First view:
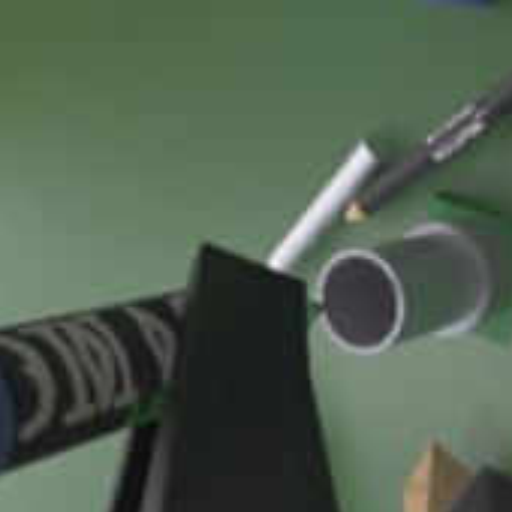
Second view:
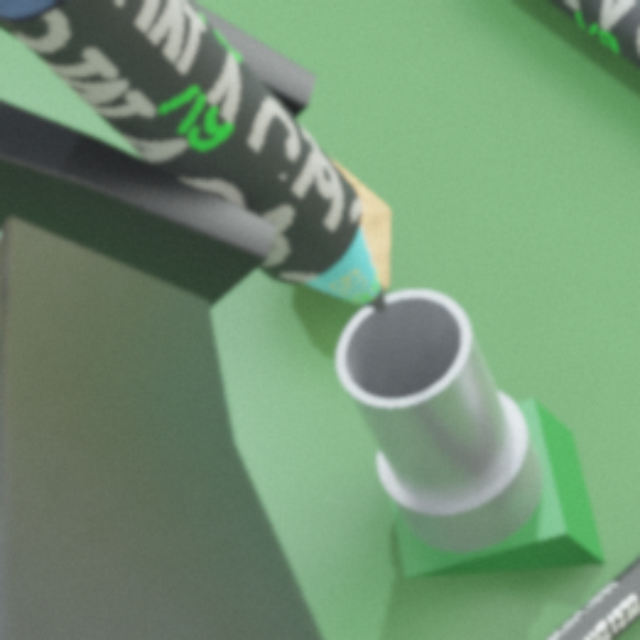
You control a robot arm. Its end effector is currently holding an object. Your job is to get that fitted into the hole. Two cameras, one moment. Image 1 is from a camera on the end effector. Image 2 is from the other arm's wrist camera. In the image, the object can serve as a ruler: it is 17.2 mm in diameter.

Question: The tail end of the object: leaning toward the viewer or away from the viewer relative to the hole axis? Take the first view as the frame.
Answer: Toward
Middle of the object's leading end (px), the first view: [320, 307]
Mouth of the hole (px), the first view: [358, 302]
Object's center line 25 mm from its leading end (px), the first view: [253, 327]
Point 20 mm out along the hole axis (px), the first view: [295, 319]
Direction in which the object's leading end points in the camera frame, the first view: [0.45, -0.15, 0.88]
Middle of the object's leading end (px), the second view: [382, 306]
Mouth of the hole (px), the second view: [402, 347]
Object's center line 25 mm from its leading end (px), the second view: [306, 227]
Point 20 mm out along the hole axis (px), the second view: [366, 271]
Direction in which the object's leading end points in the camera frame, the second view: [0.52, 0.31, 0.79]
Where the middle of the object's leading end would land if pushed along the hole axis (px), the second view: [404, 352]
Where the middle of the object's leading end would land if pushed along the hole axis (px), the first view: [359, 297]
